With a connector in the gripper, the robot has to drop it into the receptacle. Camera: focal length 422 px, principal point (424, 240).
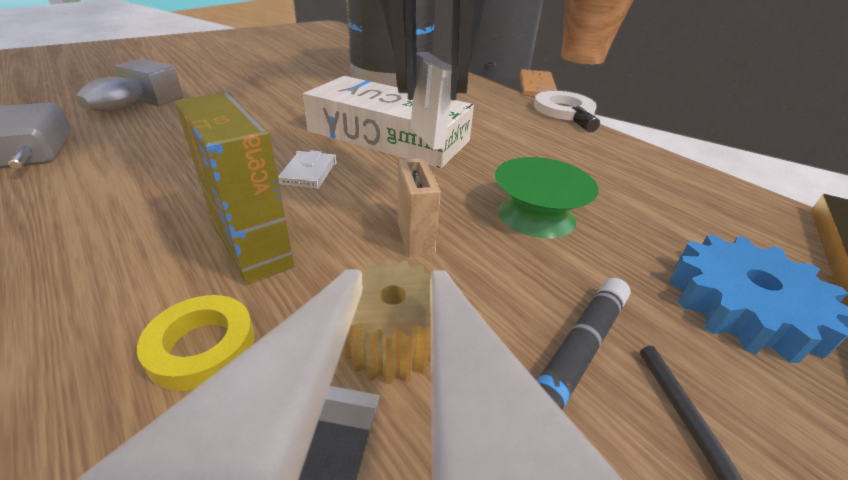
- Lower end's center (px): (426, 138)
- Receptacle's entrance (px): (418, 174)
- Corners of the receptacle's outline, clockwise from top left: (406, 162), (419, 161), (430, 187), (417, 188)
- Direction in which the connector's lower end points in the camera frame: [-0.09, 0.79, 0.61]
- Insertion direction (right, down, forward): [-0.05, 0.79, 0.61]
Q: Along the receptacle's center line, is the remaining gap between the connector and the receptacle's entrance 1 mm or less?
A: No
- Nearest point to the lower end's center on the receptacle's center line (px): (419, 145)
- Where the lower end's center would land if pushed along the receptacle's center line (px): (425, 166)
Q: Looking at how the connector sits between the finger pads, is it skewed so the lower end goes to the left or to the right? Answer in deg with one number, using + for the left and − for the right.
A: 6
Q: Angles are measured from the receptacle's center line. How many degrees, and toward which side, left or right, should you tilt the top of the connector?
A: 3 degrees, left
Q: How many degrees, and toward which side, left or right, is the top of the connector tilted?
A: 3 degrees, right
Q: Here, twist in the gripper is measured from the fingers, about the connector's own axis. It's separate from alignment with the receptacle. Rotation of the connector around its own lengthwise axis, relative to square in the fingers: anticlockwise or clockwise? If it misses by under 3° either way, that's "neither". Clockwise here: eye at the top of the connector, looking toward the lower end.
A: Anticlockwise
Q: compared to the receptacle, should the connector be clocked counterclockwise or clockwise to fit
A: clockwise
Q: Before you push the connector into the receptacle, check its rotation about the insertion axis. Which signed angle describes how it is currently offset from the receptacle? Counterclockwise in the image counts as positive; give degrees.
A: +14°
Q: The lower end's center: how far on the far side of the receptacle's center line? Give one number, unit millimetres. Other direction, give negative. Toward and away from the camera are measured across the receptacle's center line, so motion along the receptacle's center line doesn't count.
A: 7
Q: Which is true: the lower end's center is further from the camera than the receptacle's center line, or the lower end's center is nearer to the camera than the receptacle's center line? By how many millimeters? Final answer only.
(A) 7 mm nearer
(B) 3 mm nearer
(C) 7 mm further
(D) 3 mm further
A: C
